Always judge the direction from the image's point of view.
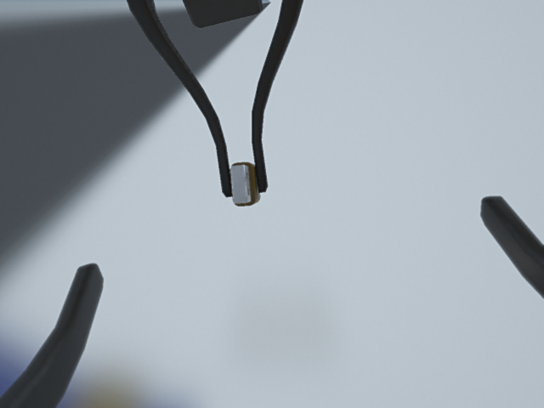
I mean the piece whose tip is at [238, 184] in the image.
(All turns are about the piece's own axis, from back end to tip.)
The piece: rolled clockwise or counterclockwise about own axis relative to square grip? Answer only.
Clockwise
